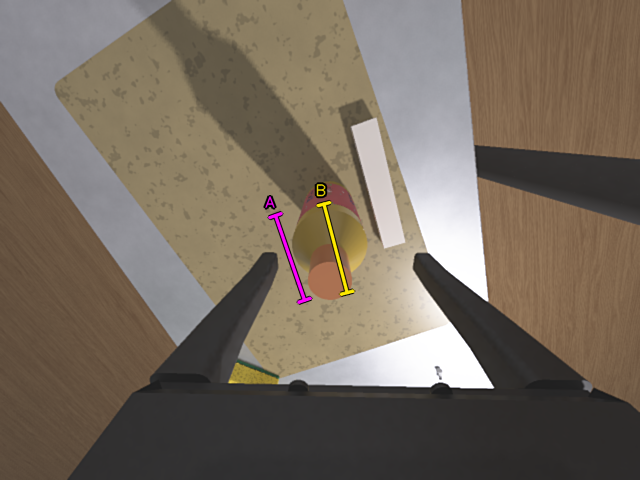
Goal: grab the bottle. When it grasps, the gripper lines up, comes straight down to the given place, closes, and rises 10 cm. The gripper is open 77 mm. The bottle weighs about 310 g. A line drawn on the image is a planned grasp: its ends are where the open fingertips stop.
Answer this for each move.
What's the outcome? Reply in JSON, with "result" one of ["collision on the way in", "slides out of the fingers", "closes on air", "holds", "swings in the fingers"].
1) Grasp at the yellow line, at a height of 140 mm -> {"result": "holds"}
